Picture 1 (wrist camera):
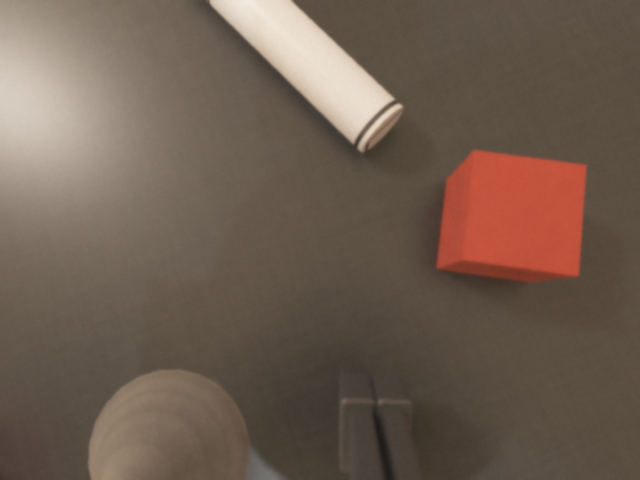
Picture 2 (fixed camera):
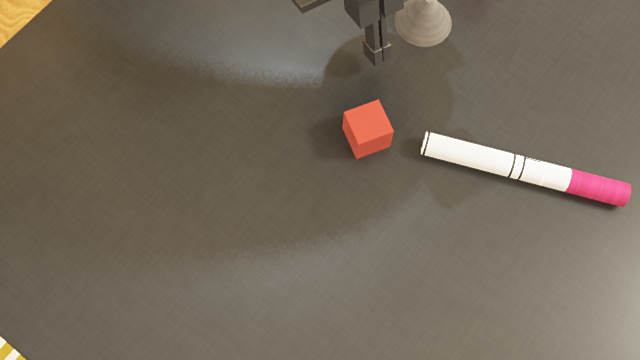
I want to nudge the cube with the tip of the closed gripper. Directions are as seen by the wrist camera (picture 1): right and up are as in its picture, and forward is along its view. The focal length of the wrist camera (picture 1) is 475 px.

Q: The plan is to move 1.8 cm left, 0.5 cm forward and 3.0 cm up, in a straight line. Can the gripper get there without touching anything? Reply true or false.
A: true

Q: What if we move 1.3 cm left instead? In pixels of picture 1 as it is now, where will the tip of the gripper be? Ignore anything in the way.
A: [314, 405]
